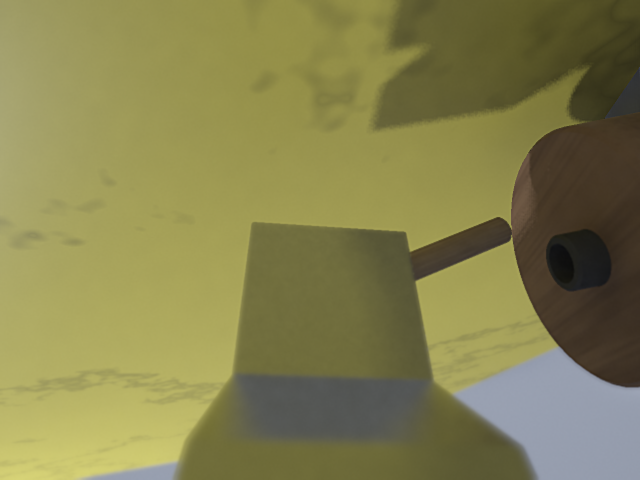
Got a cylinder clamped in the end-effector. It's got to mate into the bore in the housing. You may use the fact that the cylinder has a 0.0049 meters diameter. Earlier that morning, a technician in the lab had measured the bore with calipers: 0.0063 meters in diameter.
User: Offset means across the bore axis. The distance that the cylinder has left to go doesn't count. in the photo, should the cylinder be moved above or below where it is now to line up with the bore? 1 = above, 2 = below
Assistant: 2
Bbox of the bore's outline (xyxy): [549, 243, 574, 283]
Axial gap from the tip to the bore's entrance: 3 mm
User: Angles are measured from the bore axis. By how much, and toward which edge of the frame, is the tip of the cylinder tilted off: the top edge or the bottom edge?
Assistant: 10° toward the top edge
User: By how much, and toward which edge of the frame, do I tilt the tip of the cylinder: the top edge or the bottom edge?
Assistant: 10° toward the bottom edge
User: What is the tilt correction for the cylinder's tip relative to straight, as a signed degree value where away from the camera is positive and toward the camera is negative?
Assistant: -11°
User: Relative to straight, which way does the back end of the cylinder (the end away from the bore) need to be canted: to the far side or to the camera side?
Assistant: Far side
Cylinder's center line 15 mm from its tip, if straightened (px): (420, 245)
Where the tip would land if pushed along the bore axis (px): (518, 226)
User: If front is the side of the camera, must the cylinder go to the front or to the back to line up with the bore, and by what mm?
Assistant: To the front, 10 mm.
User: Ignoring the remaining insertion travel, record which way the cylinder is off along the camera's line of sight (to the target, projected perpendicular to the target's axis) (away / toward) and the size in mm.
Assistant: Away, 10 mm
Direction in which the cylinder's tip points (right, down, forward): [0.91, -0.34, 0.23]
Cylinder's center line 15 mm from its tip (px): (431, 258)
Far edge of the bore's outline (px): (550, 264)
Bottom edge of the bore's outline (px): (566, 283)
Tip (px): (503, 229)
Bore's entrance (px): (561, 263)
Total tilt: 15°
